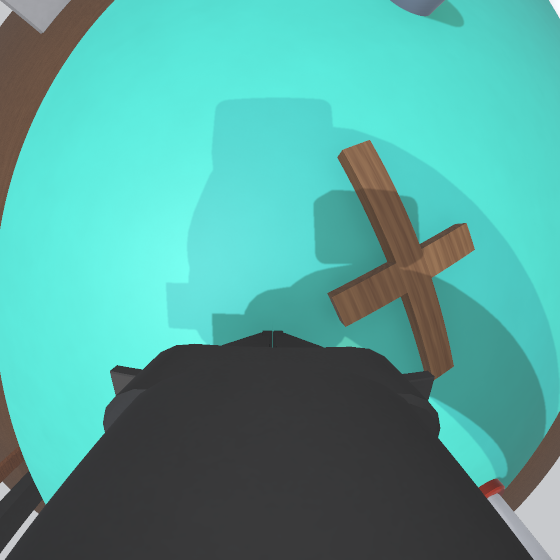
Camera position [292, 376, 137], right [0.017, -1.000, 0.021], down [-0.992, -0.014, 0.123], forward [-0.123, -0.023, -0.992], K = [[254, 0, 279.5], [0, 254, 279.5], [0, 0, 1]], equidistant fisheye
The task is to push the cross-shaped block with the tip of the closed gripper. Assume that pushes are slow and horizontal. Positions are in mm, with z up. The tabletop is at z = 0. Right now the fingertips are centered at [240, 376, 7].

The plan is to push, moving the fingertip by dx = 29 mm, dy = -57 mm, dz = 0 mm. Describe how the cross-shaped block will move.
It slides along with almost no turn.

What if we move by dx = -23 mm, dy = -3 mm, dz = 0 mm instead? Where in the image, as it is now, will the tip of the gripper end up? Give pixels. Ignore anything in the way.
[278, 381]

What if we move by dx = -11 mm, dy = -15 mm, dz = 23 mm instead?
[303, 383]
